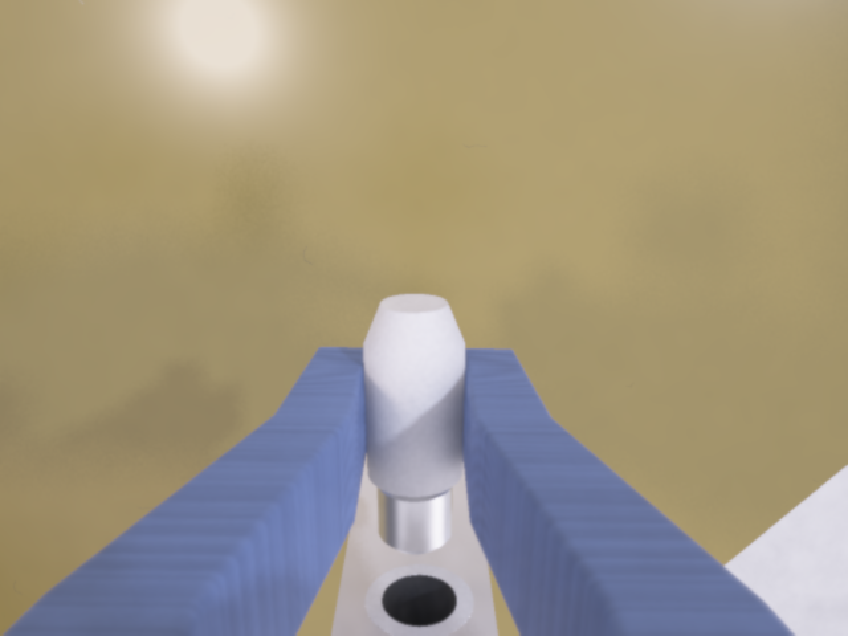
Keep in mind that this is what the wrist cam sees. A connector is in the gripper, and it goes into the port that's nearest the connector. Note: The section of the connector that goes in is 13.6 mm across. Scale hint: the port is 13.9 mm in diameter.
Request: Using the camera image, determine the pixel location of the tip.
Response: x=415, y=537
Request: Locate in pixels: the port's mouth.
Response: x=419, y=599
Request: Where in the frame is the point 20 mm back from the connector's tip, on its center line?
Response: x=414, y=439
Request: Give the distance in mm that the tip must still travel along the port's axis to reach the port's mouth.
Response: 11 mm
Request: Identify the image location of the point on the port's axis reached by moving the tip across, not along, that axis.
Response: x=419, y=547
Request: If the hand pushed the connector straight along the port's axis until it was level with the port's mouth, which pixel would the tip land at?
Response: x=415, y=589
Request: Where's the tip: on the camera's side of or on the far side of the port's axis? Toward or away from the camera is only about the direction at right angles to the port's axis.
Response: far side
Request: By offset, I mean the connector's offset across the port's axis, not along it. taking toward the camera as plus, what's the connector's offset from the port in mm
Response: -3 mm
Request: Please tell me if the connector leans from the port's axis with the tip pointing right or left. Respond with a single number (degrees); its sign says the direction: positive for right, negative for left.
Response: +1
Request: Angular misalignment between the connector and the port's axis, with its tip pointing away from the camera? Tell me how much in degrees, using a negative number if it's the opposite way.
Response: +1
